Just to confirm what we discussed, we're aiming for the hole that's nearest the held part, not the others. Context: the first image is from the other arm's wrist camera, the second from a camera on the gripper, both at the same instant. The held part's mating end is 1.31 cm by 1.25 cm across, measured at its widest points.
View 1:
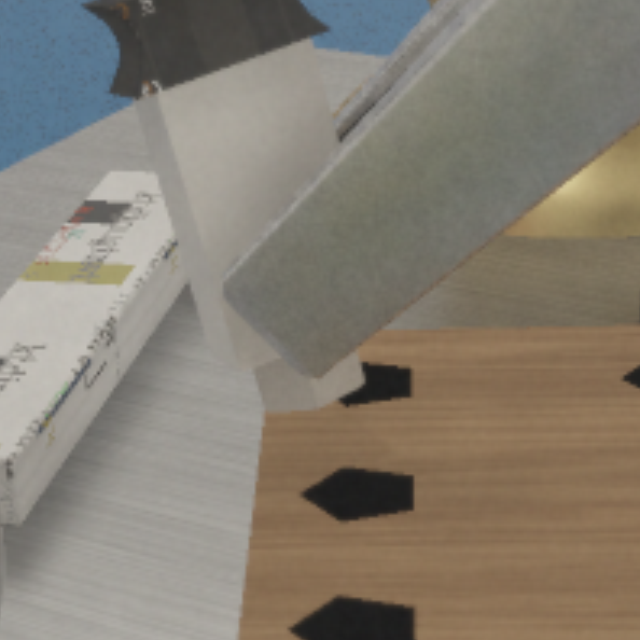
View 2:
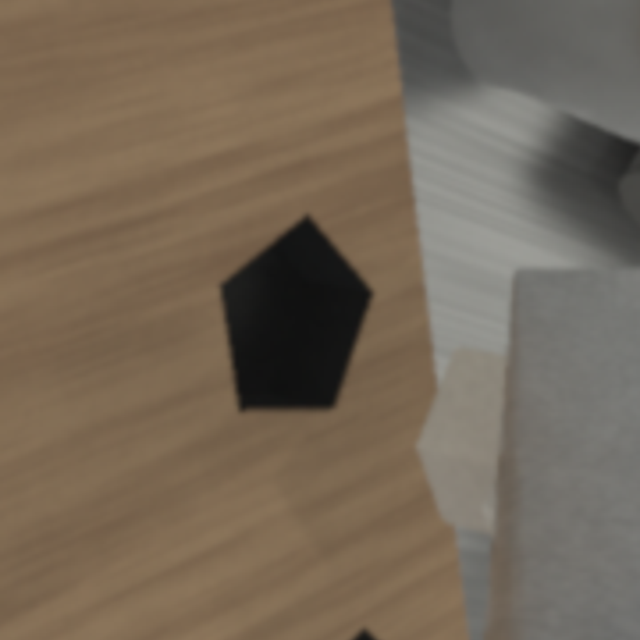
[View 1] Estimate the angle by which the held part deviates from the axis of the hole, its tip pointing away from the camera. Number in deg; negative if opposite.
-7
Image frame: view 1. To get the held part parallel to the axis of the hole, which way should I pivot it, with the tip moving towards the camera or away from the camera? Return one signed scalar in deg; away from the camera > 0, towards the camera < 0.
7
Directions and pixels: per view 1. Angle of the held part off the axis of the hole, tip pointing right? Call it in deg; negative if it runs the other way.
14
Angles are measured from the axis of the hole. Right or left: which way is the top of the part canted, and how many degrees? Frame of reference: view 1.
Left, 14 degrees
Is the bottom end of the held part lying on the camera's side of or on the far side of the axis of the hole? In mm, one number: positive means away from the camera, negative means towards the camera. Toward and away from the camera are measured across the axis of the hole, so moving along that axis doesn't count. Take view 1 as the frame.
8.9
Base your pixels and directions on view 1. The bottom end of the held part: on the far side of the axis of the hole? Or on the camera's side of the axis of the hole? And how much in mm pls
far side, 8.9 mm
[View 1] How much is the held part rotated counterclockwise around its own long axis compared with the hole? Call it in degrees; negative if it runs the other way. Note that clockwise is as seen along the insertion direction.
25
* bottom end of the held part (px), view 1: [314, 394]
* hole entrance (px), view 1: [362, 493]
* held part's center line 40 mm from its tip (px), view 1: [224, 81]
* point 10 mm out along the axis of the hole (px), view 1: [360, 420]
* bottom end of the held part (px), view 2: [460, 428]
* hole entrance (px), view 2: [296, 322]
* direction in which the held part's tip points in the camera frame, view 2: [-0.86, -0.13, 0.49]
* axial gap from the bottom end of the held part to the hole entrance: 9.7 mm
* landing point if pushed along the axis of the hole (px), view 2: [368, 407]
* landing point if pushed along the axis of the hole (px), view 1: [317, 463]
